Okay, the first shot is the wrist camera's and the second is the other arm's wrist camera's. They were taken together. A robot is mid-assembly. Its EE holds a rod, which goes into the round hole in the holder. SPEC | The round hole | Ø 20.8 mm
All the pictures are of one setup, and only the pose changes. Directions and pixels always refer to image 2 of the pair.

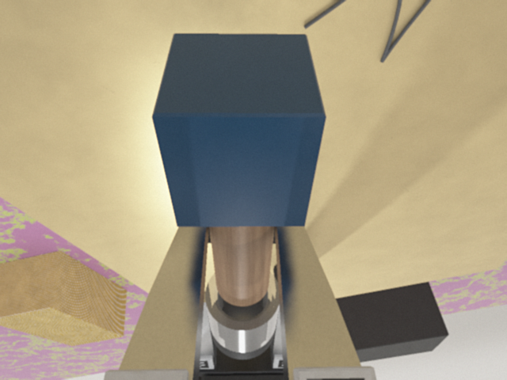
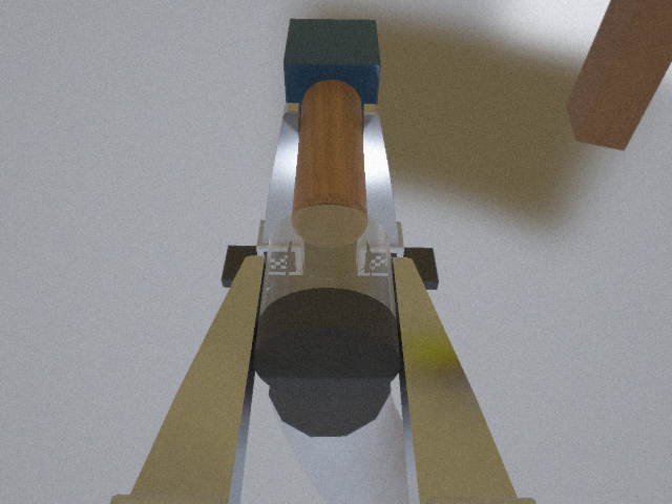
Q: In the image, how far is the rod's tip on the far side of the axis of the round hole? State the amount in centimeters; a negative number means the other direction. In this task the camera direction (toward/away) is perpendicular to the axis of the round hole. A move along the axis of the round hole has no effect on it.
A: 0.00
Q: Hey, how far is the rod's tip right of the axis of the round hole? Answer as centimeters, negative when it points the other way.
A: 0.00
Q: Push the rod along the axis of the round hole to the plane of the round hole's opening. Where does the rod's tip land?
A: [329, 249]
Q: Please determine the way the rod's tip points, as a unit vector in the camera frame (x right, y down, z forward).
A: [0.00, 0.74, -0.68]

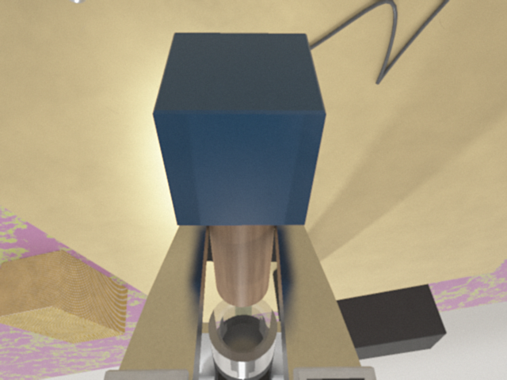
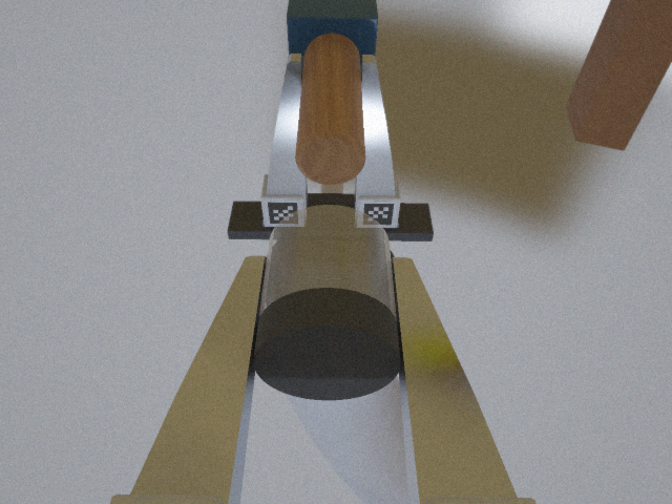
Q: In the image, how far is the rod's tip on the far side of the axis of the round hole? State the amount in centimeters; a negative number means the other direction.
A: -0.46
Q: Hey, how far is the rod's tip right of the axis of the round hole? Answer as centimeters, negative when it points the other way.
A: -0.01
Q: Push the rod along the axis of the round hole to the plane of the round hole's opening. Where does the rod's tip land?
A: [329, 236]
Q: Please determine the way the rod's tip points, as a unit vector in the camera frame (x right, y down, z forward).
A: [0.00, 0.75, -0.66]

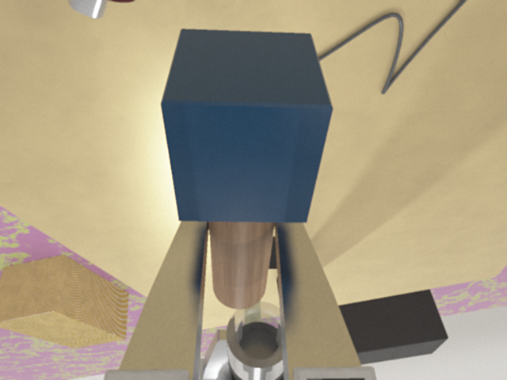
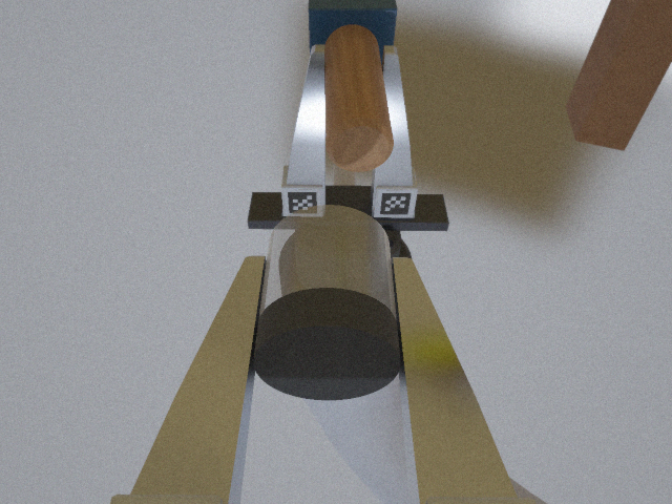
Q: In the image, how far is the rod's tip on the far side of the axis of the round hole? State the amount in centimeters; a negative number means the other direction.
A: -0.31
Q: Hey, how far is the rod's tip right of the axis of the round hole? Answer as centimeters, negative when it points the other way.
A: 0.89
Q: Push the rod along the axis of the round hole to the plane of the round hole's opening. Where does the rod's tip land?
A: [364, 240]
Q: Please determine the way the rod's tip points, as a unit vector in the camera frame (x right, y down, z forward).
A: [0.03, 0.76, -0.65]
